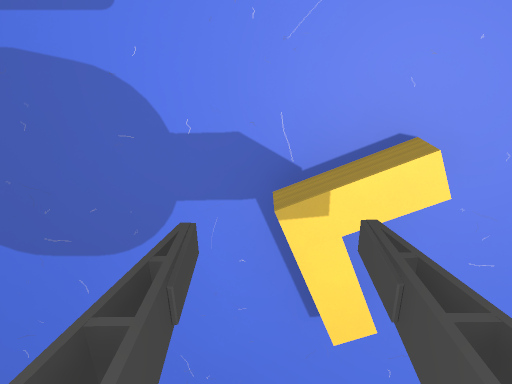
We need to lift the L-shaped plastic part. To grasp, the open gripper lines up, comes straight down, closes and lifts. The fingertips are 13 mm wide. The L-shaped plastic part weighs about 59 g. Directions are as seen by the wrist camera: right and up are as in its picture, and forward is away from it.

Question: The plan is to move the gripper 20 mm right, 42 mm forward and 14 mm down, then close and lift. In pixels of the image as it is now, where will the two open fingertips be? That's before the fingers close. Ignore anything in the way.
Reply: (254, 255) and (375, 253)

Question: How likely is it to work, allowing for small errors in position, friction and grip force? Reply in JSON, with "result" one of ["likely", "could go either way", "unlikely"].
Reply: {"result": "likely"}

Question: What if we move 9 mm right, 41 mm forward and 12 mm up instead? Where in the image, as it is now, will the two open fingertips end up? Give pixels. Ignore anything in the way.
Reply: (230, 201) and (352, 199)

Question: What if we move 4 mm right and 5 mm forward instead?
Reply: (209, 236) and (364, 233)

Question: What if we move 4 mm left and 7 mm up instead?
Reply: (187, 220) and (348, 217)

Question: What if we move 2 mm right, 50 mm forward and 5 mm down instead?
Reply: (218, 234) and (334, 232)

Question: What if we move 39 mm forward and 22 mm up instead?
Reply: (211, 180) and (334, 177)

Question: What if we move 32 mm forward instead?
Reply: (209, 228) and (337, 226)

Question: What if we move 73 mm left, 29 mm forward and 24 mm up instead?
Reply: (43, 174) and (173, 171)
